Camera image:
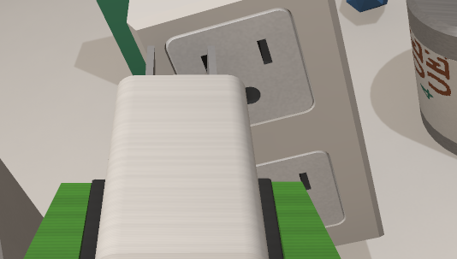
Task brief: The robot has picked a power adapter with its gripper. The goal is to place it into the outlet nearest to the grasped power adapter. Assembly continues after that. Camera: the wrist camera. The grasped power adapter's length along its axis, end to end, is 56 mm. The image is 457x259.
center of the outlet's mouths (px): (242, 76)
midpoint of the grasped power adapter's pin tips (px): (181, 75)
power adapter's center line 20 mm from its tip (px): (181, 139)
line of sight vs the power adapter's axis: 38.6°
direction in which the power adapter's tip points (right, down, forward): [-0.01, -0.60, 0.80]
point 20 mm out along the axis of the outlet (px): (251, 139)
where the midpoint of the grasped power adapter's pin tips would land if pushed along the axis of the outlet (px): (181, 69)
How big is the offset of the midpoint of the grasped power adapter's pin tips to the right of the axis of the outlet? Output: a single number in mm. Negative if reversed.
-13.7
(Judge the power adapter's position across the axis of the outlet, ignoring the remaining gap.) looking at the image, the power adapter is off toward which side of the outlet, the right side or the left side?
the left side
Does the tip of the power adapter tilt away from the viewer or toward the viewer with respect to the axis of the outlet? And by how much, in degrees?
0.5° toward
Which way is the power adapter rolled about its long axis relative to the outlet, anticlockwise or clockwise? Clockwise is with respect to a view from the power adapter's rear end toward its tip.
clockwise
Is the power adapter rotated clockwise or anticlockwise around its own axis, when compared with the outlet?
clockwise
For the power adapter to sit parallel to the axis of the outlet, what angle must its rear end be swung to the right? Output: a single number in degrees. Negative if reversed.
0.3
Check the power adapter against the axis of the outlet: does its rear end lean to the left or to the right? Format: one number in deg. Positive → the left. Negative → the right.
0.3
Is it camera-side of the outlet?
Yes.
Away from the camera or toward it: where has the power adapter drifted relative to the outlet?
Toward it
